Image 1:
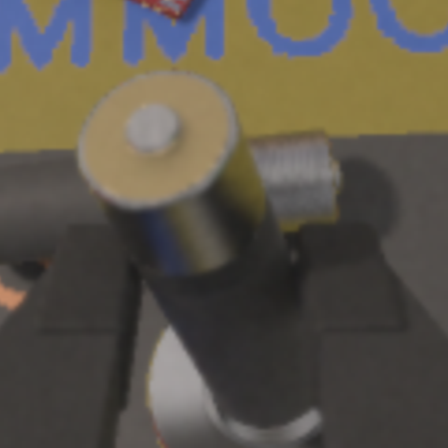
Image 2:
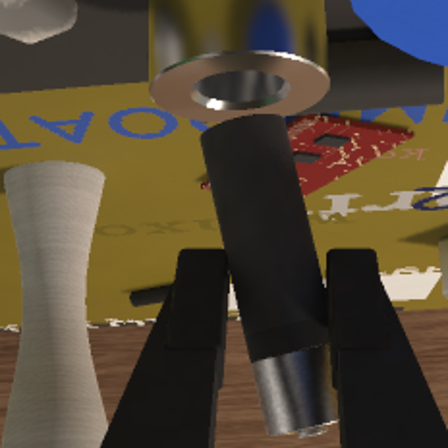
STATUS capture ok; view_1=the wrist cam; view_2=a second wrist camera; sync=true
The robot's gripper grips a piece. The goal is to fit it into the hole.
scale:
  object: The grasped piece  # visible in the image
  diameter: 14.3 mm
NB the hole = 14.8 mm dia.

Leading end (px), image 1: (269, 373)
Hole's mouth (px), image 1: (270, 383)
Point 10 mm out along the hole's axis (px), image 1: (269, 357)
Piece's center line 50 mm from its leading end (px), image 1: (155, 134)
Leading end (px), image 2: (241, 126)
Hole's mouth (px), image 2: (239, 91)
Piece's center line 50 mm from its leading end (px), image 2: (311, 426)
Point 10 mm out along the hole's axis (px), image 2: (242, 147)
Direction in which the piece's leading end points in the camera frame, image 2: [-0.23, -0.97, 0.11]
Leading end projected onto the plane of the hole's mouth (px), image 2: (239, 89)
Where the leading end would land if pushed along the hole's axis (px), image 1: (270, 390)
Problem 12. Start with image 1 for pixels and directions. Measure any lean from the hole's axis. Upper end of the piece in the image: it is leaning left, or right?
left
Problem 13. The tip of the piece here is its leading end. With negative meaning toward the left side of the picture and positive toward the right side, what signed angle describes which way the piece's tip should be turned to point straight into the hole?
-10°
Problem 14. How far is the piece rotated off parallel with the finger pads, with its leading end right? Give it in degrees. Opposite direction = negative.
13
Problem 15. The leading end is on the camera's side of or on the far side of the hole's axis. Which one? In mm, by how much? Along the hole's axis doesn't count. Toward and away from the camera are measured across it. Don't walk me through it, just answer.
Camera's side, 1 mm
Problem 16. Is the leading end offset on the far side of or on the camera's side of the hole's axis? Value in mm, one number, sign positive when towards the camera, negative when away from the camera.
1
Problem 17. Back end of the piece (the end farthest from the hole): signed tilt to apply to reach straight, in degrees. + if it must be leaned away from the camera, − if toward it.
-7°
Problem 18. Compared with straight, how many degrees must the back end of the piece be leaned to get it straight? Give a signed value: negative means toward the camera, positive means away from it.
-7°
